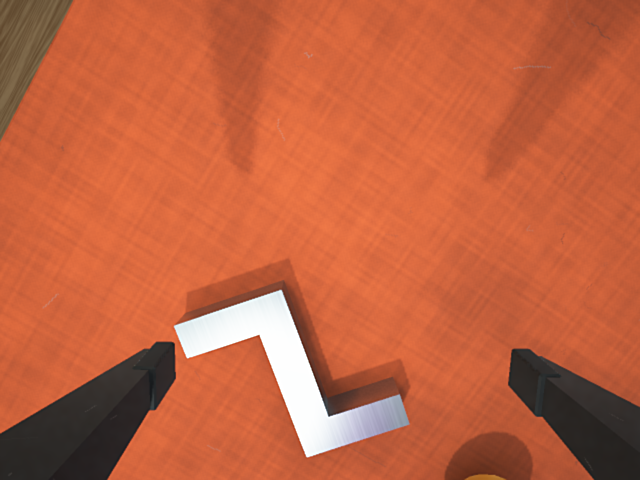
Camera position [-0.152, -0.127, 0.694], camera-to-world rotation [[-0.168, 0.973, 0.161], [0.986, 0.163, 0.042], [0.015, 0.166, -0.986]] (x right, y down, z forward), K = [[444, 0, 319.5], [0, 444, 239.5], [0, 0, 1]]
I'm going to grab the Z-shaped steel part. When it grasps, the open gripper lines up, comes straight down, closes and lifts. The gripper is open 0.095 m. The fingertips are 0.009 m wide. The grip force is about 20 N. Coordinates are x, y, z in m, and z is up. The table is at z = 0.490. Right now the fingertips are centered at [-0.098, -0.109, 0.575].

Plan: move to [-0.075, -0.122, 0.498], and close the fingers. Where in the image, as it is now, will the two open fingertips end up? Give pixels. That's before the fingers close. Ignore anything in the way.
[192, 330] and [398, 334]

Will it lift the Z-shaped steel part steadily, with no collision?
No.
